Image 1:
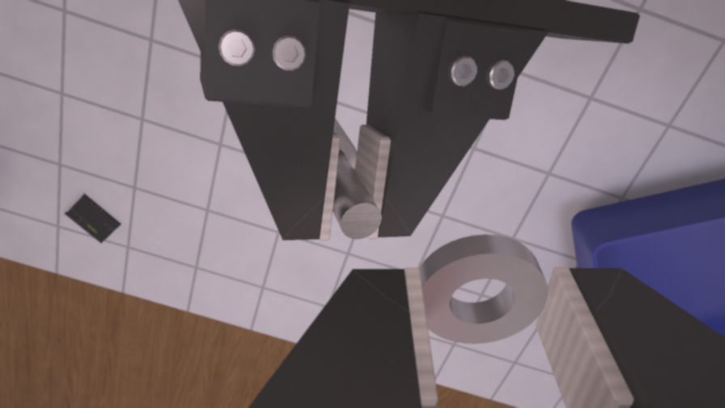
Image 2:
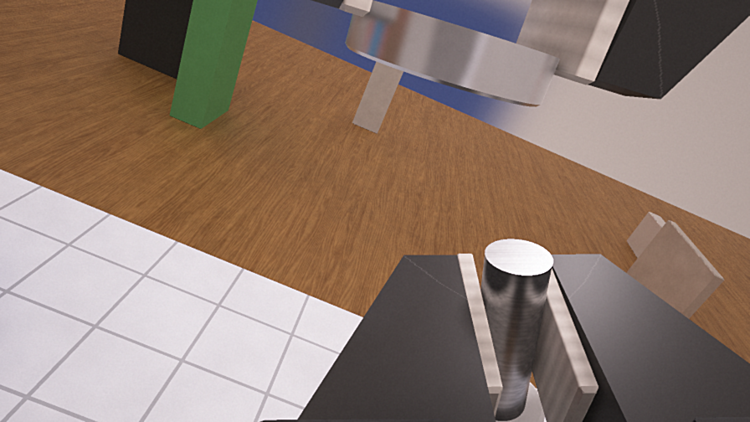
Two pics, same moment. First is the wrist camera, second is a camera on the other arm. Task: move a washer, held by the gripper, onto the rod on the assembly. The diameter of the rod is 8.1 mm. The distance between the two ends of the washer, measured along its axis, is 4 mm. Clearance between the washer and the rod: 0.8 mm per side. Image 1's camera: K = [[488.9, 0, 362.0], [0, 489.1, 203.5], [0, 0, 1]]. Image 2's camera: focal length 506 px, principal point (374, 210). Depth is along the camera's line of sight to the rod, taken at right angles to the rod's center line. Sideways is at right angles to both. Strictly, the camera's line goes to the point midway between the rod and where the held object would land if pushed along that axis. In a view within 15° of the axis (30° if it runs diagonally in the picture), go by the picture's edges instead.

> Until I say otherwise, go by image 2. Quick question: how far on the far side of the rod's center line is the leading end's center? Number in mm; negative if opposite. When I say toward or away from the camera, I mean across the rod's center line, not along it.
-6.1
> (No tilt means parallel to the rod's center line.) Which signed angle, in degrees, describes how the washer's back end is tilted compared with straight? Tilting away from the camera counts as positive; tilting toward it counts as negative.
+10°
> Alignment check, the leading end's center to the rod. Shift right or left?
Right
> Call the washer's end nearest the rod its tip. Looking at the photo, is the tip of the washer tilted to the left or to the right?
To the left.
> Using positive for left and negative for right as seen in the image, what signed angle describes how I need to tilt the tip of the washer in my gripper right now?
-14°
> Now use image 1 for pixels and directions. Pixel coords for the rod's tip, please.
(361, 221)
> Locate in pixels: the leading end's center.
(476, 281)
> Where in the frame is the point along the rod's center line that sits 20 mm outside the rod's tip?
(399, 291)
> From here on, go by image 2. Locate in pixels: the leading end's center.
(442, 75)
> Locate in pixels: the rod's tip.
(518, 256)
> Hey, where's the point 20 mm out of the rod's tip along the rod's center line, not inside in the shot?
(543, 94)
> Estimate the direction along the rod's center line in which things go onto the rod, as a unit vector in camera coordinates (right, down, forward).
[0.00, 0.89, 0.46]
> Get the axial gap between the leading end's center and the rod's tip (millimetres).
22.8
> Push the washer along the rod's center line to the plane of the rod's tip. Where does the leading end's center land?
(430, 273)
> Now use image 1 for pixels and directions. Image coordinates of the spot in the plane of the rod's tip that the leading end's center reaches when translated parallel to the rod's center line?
(418, 204)
